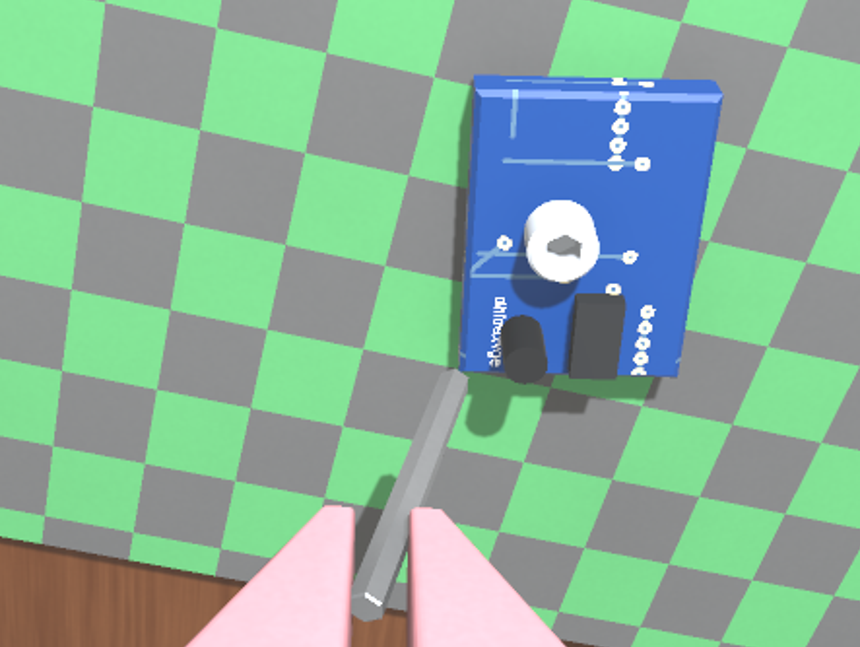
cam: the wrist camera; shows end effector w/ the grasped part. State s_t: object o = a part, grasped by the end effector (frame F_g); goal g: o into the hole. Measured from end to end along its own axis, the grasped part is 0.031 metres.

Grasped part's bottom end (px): [454, 380]
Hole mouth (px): [563, 252]
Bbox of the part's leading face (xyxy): [440, 367, 468, 393]
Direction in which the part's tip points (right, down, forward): [0.26, -0.50, 0.83]
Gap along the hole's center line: 12.8 mm
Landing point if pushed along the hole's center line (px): [451, 311]
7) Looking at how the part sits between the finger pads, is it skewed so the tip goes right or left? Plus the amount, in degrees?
15° right
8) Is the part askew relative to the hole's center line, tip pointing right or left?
Right
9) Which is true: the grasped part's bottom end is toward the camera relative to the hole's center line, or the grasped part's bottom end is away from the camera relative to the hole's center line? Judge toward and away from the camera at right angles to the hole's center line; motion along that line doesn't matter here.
Away
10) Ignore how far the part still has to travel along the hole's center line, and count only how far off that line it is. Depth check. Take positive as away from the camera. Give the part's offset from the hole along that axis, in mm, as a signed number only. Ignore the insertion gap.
+5.0
